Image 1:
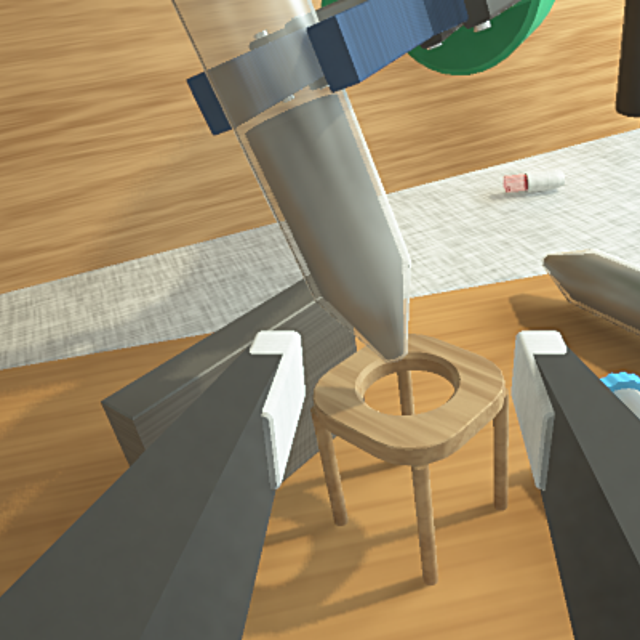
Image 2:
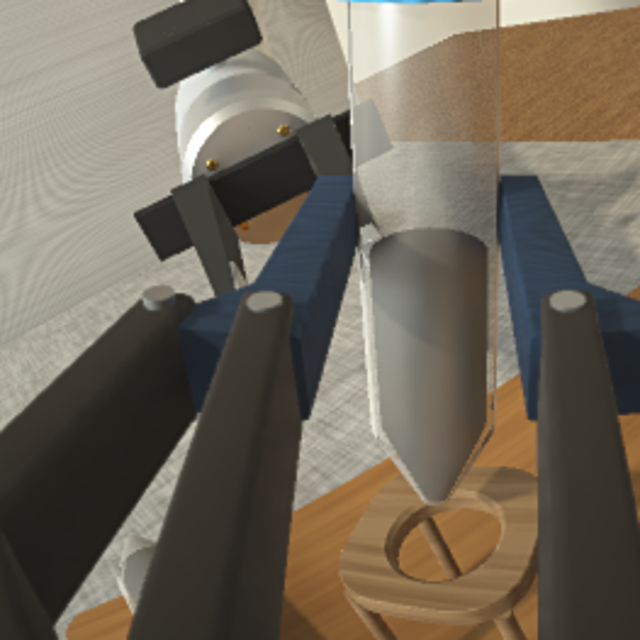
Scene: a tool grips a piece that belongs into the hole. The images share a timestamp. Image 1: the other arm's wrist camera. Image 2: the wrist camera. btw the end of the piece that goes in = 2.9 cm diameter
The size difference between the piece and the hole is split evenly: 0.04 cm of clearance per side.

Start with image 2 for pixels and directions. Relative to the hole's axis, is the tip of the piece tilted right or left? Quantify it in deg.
Left, 16°
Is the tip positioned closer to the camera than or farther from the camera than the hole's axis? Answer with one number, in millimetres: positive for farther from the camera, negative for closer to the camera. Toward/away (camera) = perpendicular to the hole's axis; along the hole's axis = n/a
2.8
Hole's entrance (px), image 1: (407, 381)
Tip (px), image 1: (395, 356)
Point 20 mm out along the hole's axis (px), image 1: (401, 326)
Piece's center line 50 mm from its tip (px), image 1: (326, 197)
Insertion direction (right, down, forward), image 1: [0.08, 0.80, 0.60]
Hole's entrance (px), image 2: (444, 534)
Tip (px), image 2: (436, 496)
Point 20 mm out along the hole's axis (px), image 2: (419, 485)
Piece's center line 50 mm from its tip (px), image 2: (431, 339)
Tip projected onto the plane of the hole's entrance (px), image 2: (449, 523)
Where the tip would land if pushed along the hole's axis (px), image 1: (399, 387)
